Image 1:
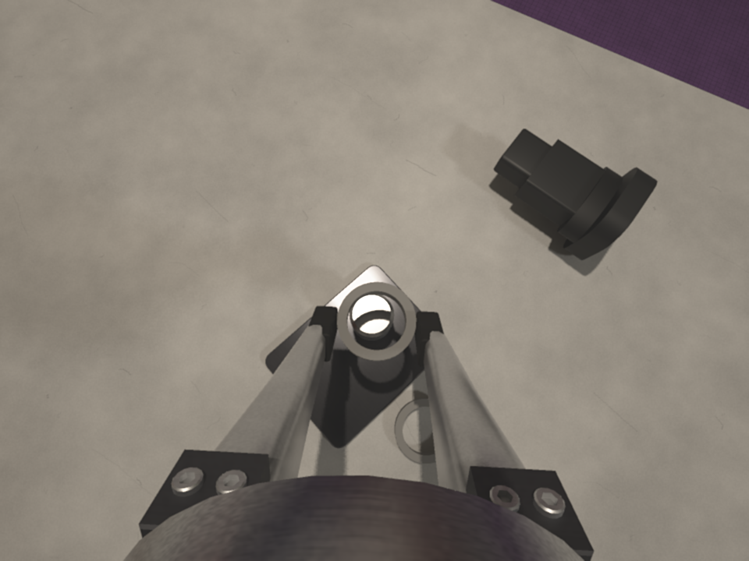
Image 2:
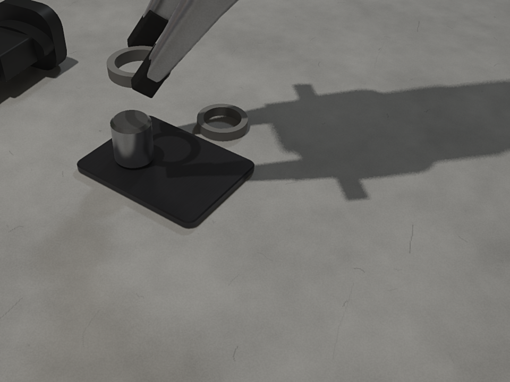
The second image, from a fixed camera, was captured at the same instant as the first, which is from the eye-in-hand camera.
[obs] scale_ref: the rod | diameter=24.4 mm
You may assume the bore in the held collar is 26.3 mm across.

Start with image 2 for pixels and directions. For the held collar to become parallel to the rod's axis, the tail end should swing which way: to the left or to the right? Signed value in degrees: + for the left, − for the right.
-2

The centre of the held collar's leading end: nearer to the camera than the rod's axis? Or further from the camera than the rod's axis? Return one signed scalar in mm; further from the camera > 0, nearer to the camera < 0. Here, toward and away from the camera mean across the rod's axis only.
2

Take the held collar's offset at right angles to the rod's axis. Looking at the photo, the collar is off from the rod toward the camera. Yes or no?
No

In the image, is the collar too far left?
No

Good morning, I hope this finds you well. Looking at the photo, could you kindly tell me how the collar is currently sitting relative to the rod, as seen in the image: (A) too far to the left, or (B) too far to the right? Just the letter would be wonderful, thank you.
B
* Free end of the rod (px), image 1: (371, 314)
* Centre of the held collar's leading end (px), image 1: (376, 322)
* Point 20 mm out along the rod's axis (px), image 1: (372, 308)
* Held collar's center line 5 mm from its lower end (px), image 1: (376, 320)
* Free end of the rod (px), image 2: (130, 119)
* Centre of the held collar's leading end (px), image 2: (139, 72)
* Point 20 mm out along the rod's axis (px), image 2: (127, 90)
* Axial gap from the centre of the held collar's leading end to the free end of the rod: 30 mm
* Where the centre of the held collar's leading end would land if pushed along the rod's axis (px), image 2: (143, 116)
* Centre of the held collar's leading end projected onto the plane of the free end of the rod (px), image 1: (375, 328)

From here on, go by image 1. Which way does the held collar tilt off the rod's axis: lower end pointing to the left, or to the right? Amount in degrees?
Left, 1 degree
